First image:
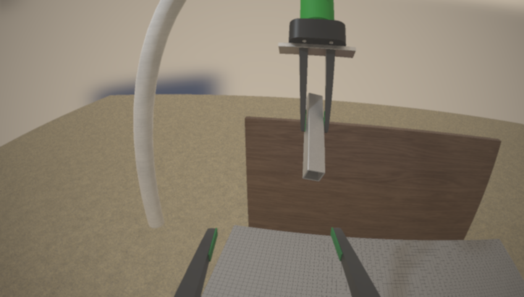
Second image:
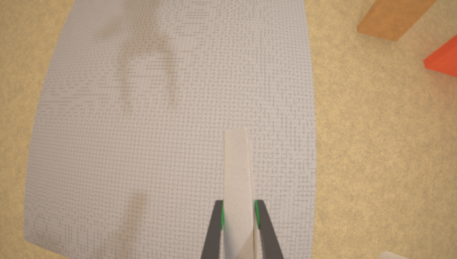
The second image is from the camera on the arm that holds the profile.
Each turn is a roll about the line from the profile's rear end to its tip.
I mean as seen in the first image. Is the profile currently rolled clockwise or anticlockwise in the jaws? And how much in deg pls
clockwise, 14 degrees
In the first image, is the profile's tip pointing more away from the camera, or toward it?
toward
